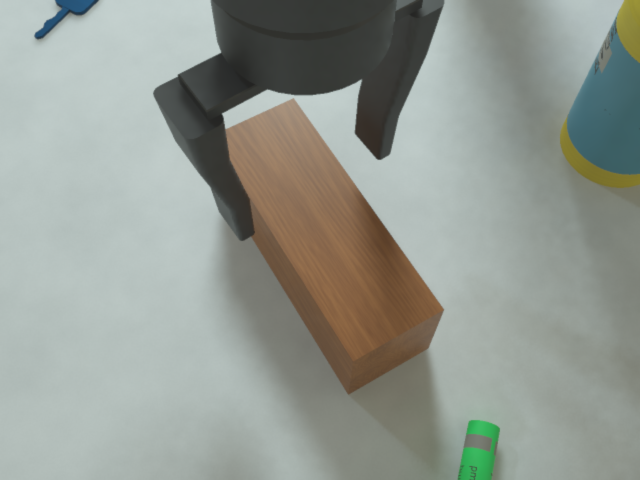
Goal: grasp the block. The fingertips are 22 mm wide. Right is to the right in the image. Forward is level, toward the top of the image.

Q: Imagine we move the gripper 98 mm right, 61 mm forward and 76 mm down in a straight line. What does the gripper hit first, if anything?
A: The block
